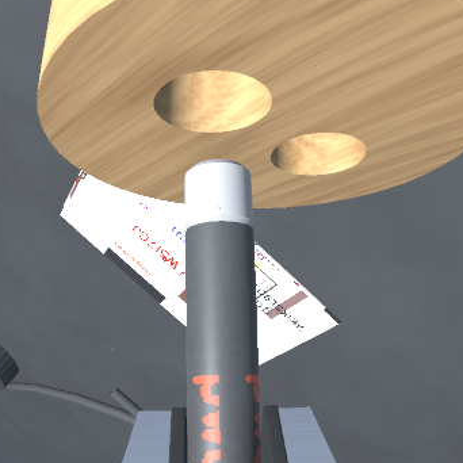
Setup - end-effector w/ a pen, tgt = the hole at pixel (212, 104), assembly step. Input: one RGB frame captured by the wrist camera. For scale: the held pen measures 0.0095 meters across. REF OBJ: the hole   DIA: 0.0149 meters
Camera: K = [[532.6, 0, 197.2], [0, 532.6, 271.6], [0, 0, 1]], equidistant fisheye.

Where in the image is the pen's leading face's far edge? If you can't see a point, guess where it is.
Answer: (218, 180)
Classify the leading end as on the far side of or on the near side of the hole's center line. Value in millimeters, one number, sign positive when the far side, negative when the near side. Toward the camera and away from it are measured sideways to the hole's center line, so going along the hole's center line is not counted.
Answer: 12.5
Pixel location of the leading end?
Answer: (217, 170)
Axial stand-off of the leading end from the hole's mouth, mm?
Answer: 3.5 mm
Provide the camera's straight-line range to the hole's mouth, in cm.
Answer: 6.8 cm
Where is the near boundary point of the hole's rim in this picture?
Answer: (211, 70)
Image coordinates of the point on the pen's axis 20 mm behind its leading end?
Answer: (221, 307)
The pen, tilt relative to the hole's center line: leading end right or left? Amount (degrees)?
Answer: 0 degrees
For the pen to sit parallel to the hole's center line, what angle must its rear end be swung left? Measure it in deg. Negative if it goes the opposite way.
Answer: 0
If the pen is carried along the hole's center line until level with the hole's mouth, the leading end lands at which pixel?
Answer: (217, 148)
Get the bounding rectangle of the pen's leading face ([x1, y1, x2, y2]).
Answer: [192, 158, 243, 180]
